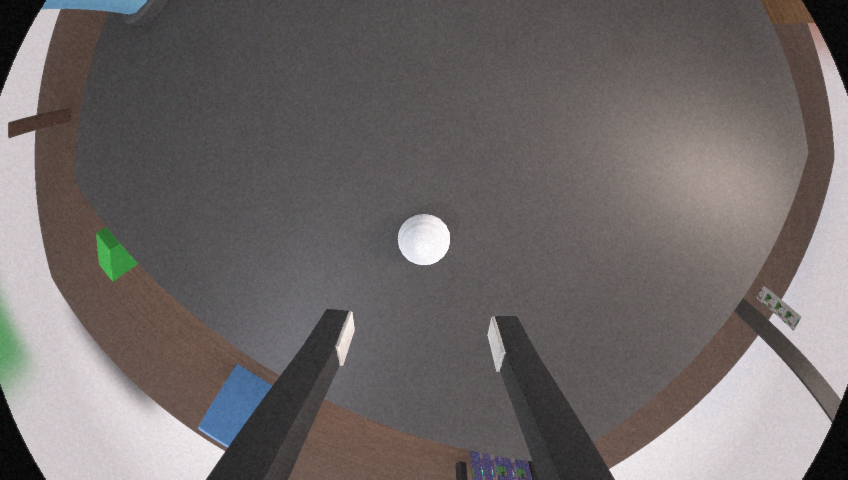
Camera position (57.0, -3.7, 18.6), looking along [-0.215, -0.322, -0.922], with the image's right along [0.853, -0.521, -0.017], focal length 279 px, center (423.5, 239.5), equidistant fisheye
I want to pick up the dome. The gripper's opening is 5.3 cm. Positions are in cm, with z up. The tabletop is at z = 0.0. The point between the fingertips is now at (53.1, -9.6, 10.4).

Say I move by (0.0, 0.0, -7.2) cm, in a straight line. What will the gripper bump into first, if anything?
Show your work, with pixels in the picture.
Path of the gripper's tip: (421, 324) to (424, 247)
Height above the table: 10.4 cm to 3.1 cm
Nothing is in the way.
Answer: Nothing
